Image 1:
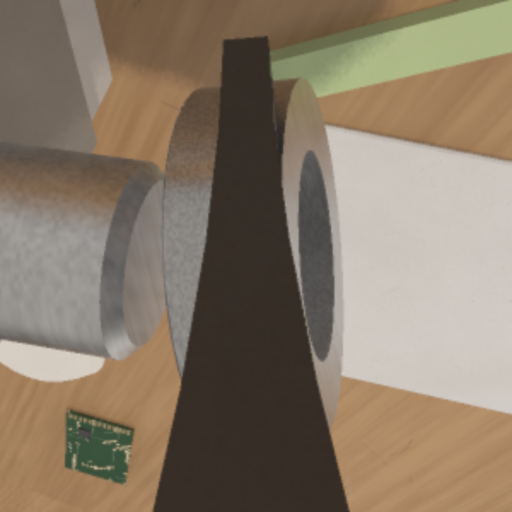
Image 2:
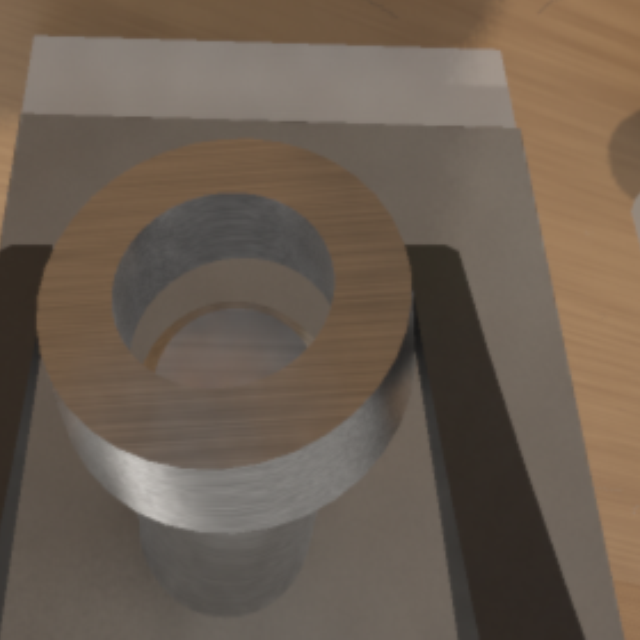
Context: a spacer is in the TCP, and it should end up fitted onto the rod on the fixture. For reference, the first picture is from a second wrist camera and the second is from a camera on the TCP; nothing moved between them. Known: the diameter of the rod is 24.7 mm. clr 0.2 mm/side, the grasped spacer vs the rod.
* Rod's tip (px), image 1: (153, 263)
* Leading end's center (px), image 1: (217, 261)
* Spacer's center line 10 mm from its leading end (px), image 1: (298, 256)
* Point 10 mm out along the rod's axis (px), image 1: (231, 275)
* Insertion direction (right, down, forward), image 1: [-0.97, -0.14, 0.17]
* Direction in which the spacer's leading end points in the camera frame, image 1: [-0.98, 0.06, 0.21]
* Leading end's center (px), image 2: (235, 349)
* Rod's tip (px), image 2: (238, 390)
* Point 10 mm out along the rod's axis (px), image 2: (242, 351)
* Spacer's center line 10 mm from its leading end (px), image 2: (224, 296)
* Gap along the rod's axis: 7.9 mm
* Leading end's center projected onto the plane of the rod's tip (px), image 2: (232, 379)
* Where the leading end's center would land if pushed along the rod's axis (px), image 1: (155, 251)
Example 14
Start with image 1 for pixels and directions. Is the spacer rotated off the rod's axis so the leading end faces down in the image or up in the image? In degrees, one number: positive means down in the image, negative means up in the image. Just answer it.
+12
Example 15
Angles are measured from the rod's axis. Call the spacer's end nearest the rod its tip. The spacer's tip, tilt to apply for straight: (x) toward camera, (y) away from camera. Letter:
x
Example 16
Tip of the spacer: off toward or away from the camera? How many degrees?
Away, 3°
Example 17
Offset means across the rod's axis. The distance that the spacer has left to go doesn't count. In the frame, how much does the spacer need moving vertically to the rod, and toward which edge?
1.5 mm, toward the bottom edge
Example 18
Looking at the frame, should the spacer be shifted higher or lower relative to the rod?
Lower
